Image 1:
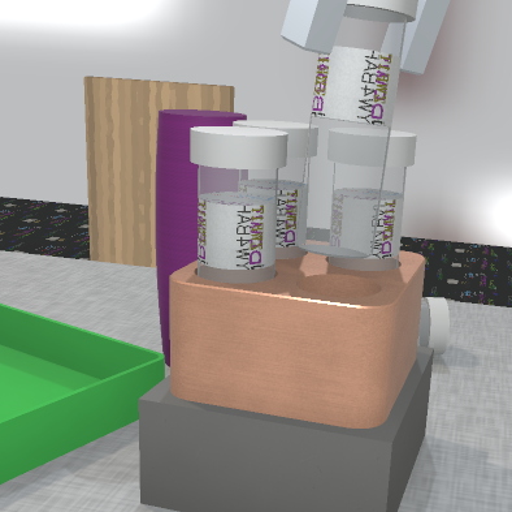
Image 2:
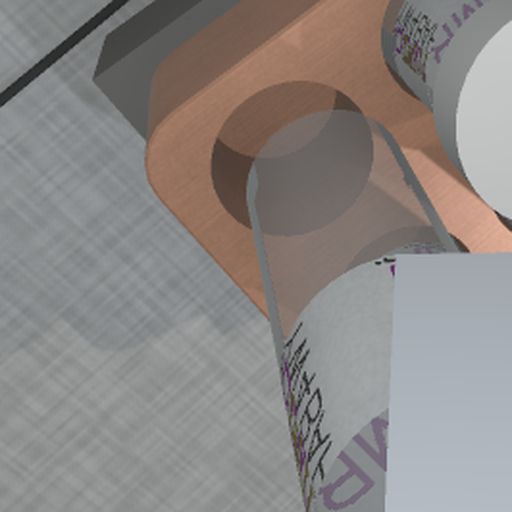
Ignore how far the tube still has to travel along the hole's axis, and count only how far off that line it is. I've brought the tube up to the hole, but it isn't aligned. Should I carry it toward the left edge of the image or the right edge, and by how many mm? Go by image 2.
The left edge, 3.8 mm
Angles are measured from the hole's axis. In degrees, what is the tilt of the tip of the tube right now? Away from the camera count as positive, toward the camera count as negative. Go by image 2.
-6°
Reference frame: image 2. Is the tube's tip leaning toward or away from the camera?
It's leaning toward the camera.
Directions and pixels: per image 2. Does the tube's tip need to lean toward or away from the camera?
It needs to lean away from the camera.
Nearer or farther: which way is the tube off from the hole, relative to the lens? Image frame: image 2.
Farther
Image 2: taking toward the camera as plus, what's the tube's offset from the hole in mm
-1.4 mm
